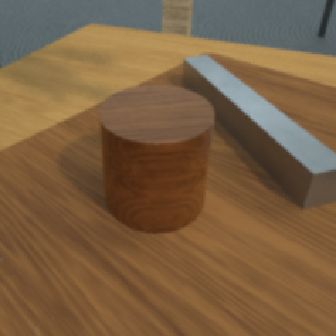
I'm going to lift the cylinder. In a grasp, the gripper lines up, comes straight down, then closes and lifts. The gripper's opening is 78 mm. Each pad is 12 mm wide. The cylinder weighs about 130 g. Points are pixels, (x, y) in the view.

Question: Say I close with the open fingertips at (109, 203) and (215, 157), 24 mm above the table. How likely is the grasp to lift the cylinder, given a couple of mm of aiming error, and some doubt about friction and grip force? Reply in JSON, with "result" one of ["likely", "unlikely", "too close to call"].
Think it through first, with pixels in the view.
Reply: Way in: clear.
The fingers overlap it by 41 mm from their tips.
Width at the pads: 62 mm
Once gripped, the pads press on it about 20° from head-on.
Weight: about 130 g
Center of mass: (155, 155), 14 mm horizontally from the middle of where it's gripped
The pads can hold that.
Answer: {"result": "likely"}
